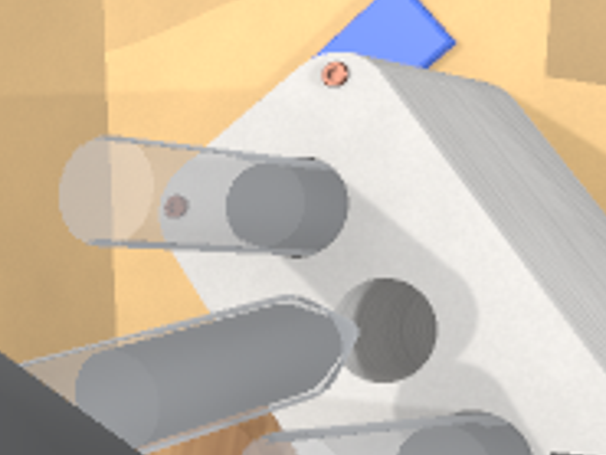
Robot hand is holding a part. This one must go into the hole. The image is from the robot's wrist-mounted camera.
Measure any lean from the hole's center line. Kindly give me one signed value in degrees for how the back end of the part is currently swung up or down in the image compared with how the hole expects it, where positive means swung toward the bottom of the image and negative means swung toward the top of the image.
+9.1°

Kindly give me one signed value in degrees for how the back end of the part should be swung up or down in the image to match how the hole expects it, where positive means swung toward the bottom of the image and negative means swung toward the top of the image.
-9.1°

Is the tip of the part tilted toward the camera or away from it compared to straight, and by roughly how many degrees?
Toward the camera, 4.1°

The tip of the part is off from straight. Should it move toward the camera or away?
away

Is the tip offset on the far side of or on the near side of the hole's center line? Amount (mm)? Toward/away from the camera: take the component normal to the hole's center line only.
Near side, 1.1 mm

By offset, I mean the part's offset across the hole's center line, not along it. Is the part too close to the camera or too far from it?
Too close
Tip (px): (346, 331)
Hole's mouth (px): (382, 330)
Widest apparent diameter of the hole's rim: 107 px
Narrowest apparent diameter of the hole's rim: 105 px
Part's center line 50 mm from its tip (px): (140, 392)
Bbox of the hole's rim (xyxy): [330, 278, 437, 383]
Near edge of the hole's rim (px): (437, 329)
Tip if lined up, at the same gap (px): (339, 331)
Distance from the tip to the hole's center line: 1.1 mm
